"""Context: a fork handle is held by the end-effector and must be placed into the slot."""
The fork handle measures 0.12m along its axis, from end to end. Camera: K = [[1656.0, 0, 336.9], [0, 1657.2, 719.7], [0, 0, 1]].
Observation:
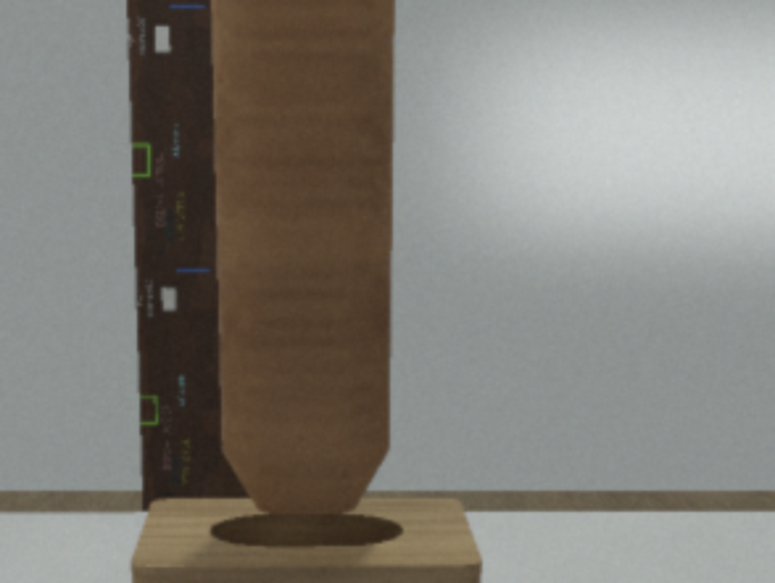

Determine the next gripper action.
It's lined up and straight, so push it straight in.
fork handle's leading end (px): (306, 507)
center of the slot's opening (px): (306, 529)
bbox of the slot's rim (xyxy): [210, 513, 403, 546]
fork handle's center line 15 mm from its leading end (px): (305, 283)
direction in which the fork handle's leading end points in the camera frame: [0.00, 0.93, 0.36]
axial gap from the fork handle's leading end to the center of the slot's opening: 1.6 mm
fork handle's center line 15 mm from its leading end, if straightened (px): (305, 283)
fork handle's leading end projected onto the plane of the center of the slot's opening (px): (306, 529)
